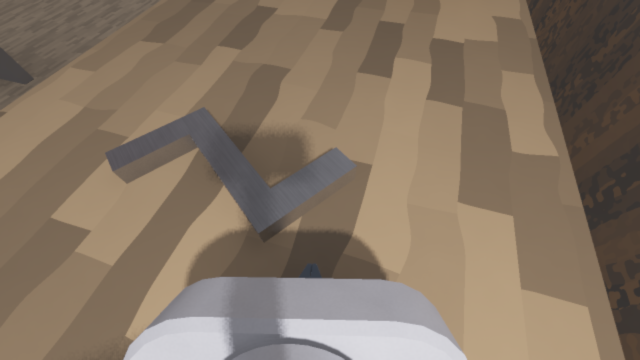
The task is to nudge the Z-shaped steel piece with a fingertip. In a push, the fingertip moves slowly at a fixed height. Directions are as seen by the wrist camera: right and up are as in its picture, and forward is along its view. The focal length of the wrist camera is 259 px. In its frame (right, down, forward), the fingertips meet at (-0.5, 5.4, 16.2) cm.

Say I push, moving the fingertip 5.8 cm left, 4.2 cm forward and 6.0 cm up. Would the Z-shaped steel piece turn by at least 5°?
No.

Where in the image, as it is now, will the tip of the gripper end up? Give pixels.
(239, 171)
